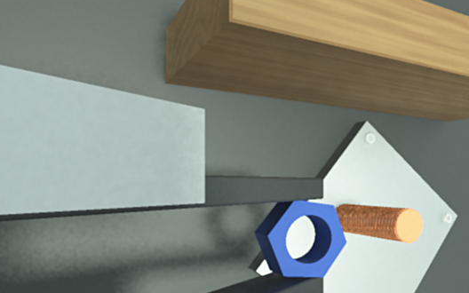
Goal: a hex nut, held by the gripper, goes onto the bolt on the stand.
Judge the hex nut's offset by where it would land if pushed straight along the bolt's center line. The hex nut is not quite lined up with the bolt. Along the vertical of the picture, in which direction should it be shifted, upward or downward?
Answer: Upward
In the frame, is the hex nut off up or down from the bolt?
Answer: down
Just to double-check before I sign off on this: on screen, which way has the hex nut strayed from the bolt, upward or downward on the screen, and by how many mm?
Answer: Downward, 8.4 mm
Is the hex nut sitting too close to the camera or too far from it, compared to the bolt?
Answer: Too close
